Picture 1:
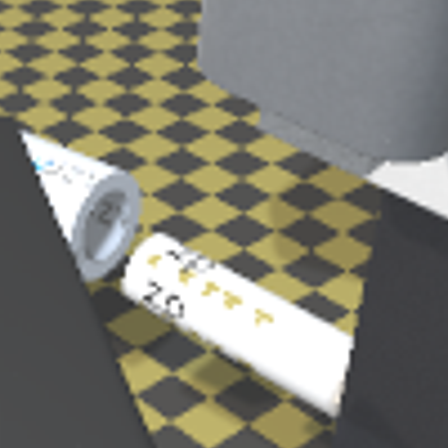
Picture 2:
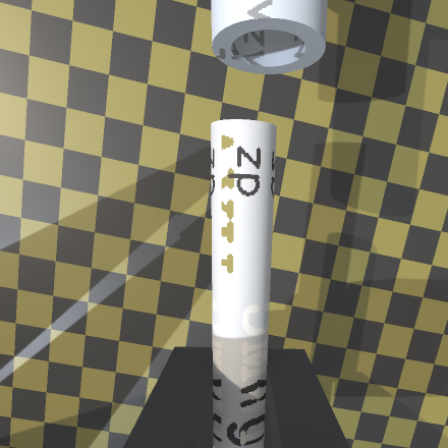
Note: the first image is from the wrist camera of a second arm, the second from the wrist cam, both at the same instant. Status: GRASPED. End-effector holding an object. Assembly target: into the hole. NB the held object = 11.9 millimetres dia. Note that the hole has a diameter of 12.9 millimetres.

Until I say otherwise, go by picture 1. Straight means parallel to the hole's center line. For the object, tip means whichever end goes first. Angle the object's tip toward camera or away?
away
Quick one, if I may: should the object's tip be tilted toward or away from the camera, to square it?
Away
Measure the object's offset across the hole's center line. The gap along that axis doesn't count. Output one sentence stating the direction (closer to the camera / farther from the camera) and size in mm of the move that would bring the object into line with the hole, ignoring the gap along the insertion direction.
Move it 2.6 mm farther from the camera.
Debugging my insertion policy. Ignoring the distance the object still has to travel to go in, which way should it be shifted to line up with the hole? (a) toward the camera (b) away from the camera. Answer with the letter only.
b
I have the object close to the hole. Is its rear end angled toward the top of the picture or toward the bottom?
Bottom
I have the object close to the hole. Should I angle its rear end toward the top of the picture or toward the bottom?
Top
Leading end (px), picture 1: x=146, y=266
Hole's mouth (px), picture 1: x=106, y=225
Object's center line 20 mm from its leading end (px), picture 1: x=248, y=323
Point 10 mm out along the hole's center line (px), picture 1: x=153, y=246
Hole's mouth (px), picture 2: x=268, y=49
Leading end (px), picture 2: x=243, y=126
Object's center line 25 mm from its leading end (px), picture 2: x=241, y=267
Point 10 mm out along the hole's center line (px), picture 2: x=267, y=114
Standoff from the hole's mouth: 11.7 mm
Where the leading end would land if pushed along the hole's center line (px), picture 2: x=243, y=51
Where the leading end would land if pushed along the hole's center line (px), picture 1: x=90, y=241
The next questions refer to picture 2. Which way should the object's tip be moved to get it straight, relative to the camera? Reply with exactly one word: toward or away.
away
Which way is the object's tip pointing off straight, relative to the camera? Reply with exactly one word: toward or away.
toward
